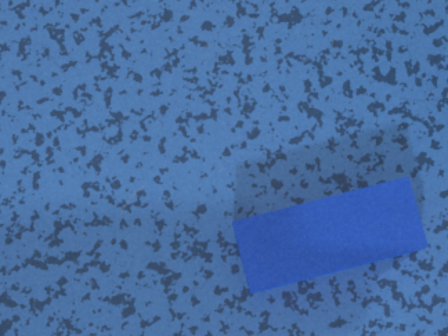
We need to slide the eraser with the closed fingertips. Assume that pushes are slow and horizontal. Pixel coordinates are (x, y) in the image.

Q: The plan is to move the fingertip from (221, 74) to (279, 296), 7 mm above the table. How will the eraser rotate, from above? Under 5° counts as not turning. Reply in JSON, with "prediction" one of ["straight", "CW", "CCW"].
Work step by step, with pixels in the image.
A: In the image, it goes mostly down.
The center of mass is at (328, 236).
The push's line passes left of the center of mass.
Pushing down, left of the center of mass, turns it counterclockwise.
Answer: {"prediction": "CCW"}
